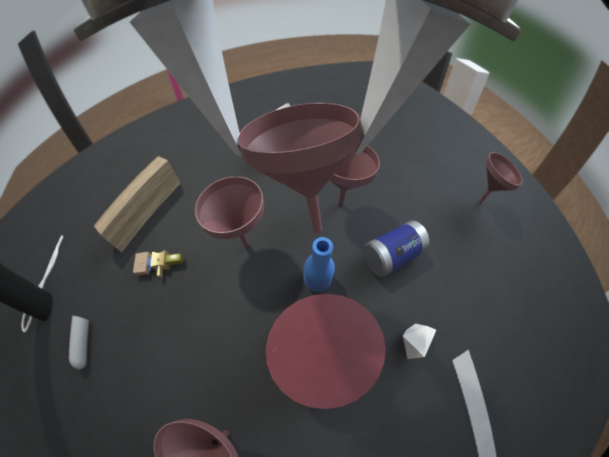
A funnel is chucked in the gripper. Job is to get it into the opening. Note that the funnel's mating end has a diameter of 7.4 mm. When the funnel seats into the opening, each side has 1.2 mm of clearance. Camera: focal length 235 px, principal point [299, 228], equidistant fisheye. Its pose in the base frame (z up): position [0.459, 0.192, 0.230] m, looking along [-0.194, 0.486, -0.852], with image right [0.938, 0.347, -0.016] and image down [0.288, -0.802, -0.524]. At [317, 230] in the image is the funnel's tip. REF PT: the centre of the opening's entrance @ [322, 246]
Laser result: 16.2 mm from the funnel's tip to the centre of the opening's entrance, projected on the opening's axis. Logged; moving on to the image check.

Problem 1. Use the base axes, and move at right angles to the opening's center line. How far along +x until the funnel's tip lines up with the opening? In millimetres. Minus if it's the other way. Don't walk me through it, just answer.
+5.6
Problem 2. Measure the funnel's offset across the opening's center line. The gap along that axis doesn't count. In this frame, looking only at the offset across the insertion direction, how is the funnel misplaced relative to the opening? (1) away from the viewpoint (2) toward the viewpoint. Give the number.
1
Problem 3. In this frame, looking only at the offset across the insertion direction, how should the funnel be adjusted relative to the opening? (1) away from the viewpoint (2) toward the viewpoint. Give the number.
2
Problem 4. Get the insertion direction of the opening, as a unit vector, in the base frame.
[0.00, 0.00, -1.00]
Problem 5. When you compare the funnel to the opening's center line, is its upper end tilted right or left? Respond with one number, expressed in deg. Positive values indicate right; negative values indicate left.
-11
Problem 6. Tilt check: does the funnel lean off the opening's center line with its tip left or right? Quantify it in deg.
right, 11 degrees
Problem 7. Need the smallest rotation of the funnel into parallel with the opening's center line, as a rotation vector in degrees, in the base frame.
[7, 13, 0]
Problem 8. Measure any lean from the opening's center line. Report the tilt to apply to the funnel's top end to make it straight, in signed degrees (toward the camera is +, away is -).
+10°
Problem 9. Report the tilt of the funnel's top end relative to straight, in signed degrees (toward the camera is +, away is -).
-10°
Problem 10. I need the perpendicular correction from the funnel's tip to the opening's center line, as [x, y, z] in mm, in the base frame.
[5.6, -2.5, 0.0]
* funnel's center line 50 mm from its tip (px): [306, 169]
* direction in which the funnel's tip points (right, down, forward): [0.18, 0.67, 0.72]
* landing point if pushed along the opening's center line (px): [316, 241]
